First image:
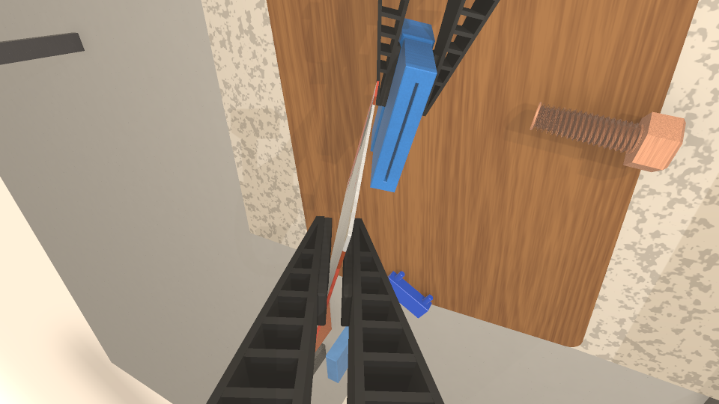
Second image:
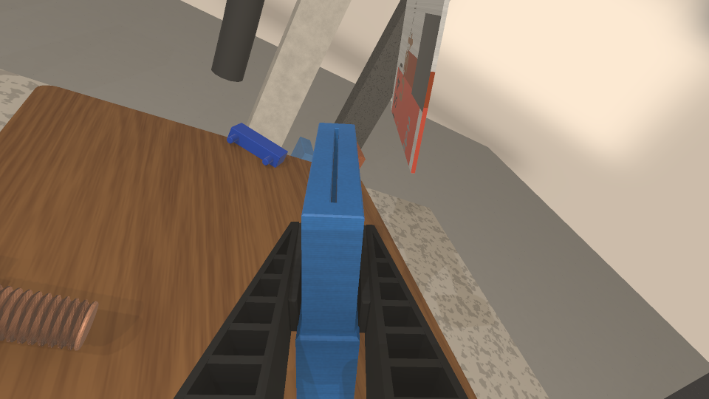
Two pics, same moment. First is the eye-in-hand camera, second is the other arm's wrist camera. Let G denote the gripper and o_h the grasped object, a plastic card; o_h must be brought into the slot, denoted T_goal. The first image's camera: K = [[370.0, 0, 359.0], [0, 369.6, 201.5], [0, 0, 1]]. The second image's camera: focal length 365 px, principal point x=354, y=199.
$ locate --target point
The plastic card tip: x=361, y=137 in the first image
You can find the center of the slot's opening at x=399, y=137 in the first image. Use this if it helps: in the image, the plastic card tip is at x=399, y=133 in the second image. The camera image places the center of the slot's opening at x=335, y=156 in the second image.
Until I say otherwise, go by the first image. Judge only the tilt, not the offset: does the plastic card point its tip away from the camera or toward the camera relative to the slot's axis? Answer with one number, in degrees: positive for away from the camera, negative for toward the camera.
+1

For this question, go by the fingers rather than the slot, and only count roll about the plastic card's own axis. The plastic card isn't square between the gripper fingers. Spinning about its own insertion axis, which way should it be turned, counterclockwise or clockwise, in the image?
counterclockwise

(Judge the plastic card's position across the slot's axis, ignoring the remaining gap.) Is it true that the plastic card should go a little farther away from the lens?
Yes

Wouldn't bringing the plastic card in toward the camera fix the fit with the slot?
No

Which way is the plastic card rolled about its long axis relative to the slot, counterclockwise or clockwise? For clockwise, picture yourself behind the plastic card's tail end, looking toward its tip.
Clockwise

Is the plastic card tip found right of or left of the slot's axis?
Left
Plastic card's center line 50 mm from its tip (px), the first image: x=346, y=212
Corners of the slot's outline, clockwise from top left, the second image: x=334, y=128, x=338, y=129, x=336, y=200, x=330, y=199
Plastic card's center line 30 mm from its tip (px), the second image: x=420, y=14
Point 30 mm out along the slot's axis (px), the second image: x=340, y=45
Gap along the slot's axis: 0.0083 m
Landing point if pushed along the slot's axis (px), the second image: x=396, y=161
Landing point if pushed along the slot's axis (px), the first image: x=363, y=127

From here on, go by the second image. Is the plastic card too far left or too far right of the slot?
right

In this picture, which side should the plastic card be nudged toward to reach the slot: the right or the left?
It should be nudged toward the left.
